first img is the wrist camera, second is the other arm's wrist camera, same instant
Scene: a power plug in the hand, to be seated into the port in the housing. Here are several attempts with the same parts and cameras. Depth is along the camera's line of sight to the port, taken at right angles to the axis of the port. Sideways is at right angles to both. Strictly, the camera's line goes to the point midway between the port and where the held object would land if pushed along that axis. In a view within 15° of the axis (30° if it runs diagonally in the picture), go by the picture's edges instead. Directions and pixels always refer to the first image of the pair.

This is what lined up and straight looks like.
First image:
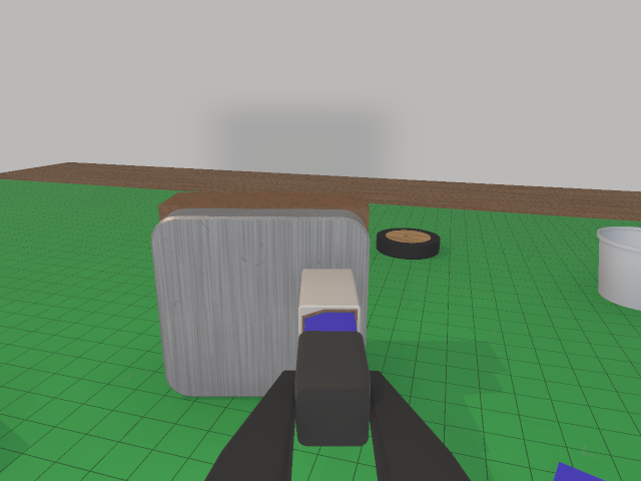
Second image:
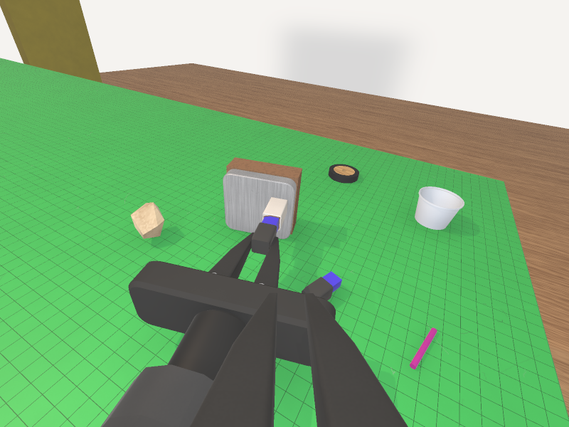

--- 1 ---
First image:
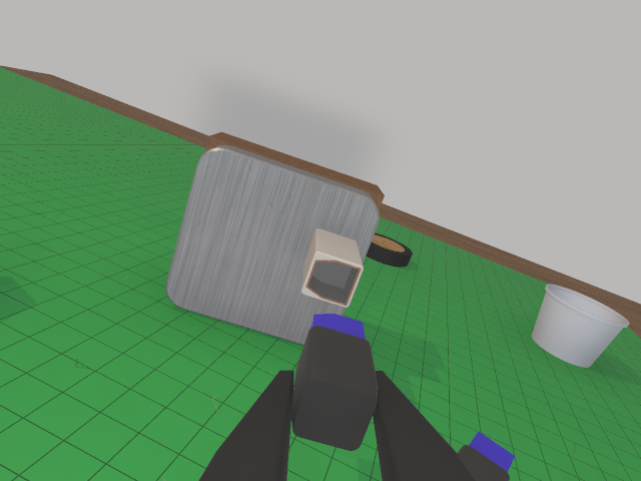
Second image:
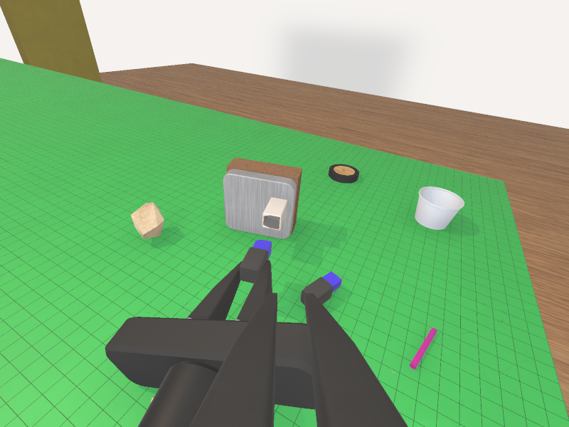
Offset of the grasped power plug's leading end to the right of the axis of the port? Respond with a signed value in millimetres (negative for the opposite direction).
-1.1
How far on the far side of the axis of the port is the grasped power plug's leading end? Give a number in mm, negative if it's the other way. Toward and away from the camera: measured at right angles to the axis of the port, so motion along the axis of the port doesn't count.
5.2
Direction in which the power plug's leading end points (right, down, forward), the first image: [0.02, -0.27, 0.96]

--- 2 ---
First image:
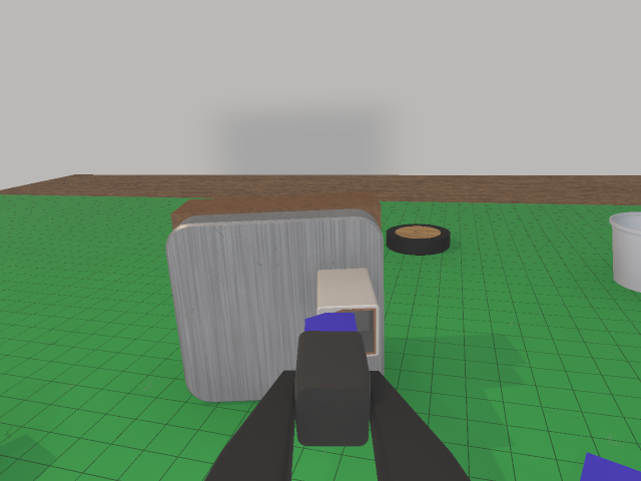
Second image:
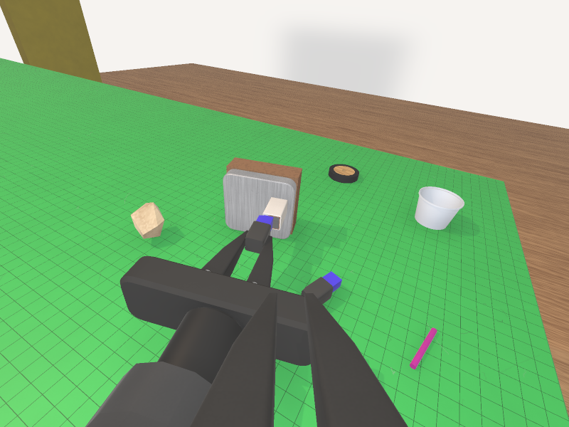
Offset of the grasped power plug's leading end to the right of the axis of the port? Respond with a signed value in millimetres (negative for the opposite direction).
-5.8
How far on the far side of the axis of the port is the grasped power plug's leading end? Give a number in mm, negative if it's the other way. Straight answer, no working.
-0.5
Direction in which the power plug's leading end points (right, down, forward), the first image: [0.00, -0.29, 0.96]

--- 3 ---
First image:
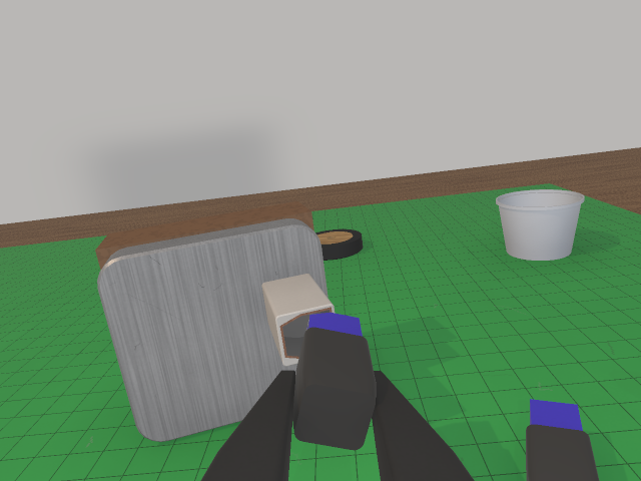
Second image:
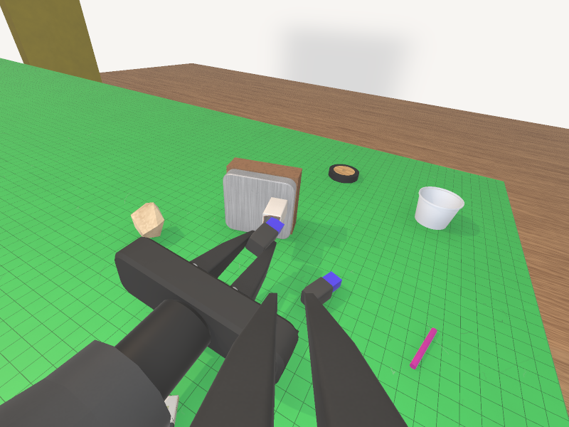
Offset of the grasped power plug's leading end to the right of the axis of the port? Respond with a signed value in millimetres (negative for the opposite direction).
6.2
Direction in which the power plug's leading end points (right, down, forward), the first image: [0.00, -0.29, 0.96]

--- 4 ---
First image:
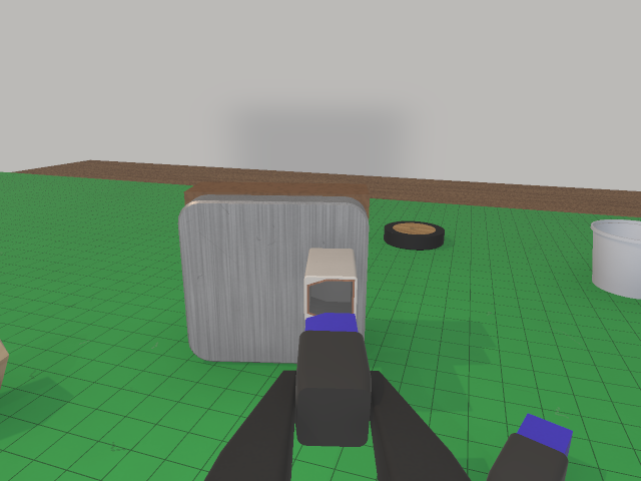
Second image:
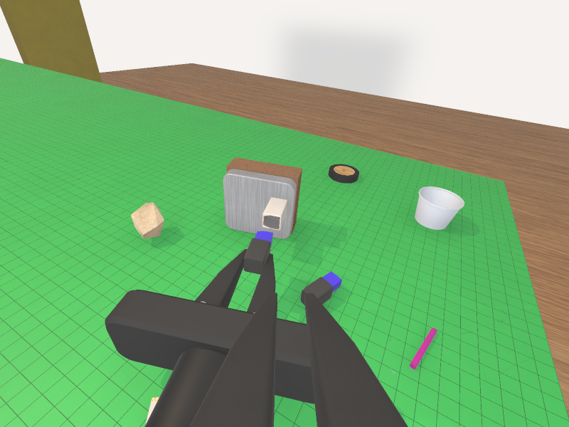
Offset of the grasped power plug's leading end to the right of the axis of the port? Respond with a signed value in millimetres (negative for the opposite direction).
0.0
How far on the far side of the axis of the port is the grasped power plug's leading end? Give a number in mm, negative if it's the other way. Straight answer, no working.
0.1
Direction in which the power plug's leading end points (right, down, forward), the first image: [0.00, -0.29, 0.96]

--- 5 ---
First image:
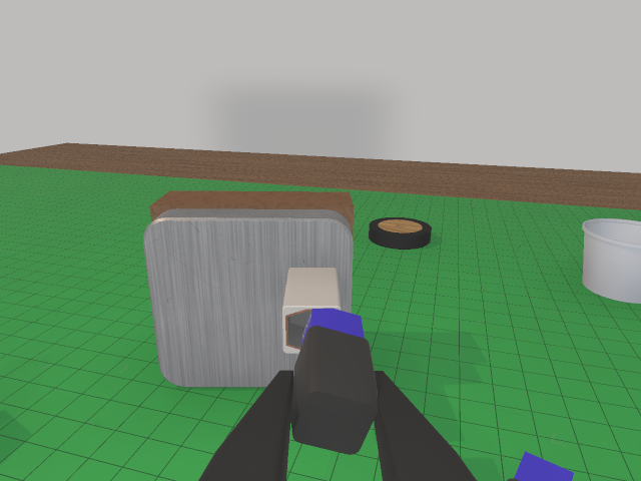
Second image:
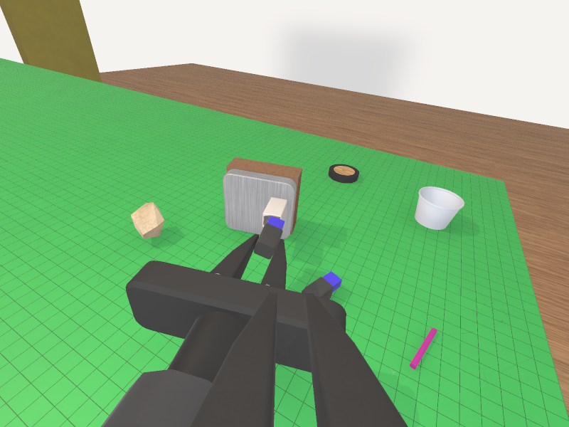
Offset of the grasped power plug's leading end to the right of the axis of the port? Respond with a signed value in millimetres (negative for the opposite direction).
5.9
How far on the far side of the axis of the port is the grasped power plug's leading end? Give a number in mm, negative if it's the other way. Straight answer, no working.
-5.5
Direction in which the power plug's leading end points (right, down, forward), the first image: [0.00, -0.37, 0.93]
